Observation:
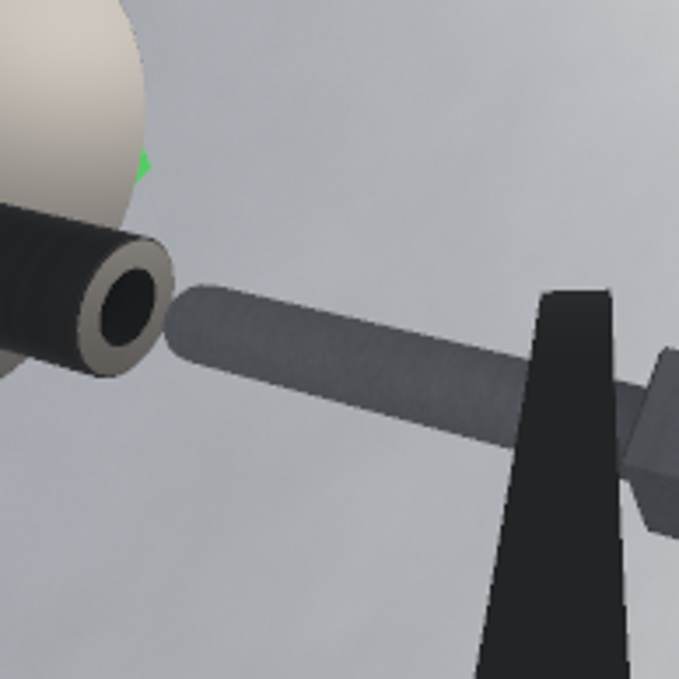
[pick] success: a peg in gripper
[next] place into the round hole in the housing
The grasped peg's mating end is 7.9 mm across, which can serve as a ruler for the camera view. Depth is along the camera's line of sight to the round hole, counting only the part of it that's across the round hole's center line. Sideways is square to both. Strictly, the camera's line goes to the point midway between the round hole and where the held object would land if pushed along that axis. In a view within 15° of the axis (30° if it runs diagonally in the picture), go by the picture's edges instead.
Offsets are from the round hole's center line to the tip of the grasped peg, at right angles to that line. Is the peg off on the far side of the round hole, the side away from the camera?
No
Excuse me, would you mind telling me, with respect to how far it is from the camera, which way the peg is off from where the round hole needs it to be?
Too near the camera
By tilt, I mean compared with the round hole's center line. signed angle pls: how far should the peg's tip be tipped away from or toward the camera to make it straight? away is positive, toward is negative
-2°
